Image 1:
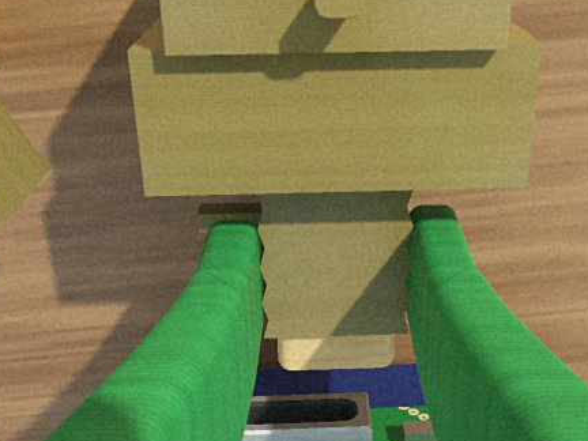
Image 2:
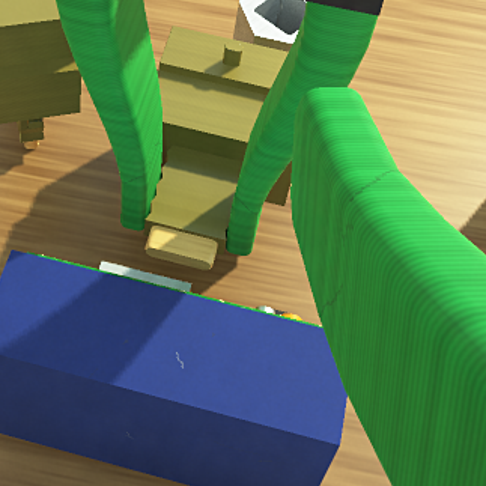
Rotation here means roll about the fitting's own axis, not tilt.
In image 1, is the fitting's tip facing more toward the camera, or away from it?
away
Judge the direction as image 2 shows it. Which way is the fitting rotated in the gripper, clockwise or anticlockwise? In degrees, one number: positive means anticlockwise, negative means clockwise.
-1
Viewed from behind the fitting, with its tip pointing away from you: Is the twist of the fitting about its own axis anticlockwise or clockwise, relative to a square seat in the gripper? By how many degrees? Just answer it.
1° anticlockwise
